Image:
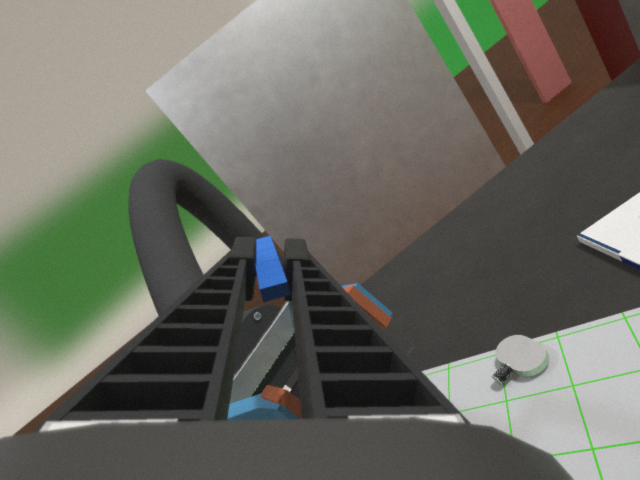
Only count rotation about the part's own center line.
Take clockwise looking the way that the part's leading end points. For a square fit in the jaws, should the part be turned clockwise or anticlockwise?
Clockwise
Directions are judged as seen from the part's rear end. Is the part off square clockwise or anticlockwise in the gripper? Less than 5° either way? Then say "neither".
Anticlockwise
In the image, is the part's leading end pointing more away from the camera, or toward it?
Away
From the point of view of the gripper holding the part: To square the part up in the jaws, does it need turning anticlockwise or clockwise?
Clockwise
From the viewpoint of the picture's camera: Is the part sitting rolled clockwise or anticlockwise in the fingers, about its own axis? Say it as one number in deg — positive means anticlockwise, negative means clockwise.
16
